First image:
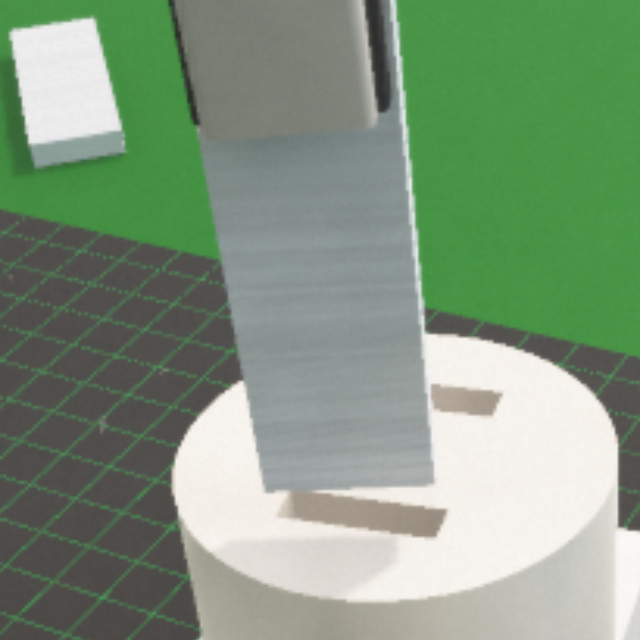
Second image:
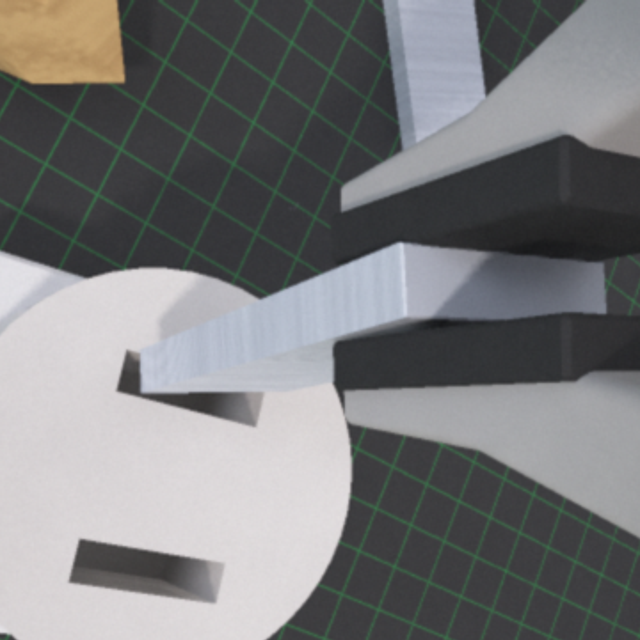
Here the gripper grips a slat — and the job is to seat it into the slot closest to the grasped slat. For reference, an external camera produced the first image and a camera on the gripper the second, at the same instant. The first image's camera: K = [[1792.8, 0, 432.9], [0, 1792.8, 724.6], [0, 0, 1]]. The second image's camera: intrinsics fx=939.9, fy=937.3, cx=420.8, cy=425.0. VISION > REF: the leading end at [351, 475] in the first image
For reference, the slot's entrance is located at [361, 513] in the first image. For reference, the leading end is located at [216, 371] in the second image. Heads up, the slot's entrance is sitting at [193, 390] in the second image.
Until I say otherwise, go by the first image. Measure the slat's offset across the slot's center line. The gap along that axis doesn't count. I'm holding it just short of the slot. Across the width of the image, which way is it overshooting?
To the left.

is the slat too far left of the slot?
yes

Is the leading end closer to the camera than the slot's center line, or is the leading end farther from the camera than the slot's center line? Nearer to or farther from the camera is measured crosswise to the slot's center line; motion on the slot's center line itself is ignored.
closer

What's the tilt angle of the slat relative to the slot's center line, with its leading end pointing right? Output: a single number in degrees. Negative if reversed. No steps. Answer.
+1

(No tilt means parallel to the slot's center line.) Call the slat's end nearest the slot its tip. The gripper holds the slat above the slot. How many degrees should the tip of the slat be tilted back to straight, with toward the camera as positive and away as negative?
+3°

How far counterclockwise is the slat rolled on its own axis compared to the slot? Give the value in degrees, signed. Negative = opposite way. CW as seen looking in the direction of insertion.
+15

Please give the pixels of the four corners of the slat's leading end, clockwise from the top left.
[268, 463], [436, 456], [435, 486], [264, 493]

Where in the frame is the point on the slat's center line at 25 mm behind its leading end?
[330, 326]

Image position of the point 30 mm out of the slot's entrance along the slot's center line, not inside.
[341, 334]

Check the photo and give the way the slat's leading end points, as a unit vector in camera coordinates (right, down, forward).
[0.07, 0.67, 0.74]

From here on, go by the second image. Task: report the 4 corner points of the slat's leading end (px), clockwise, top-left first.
[139, 349], [284, 352], [286, 391], [141, 392]

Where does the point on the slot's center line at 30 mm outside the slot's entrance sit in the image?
[268, 383]

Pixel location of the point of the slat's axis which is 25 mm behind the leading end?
[285, 352]

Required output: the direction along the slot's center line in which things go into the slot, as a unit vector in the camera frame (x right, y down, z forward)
[-0.55, 0.00, 0.84]

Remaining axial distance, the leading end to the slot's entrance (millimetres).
9 mm

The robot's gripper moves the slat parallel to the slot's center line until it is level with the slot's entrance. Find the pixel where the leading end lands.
[196, 374]

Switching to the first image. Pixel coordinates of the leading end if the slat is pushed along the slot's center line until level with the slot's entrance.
[356, 524]
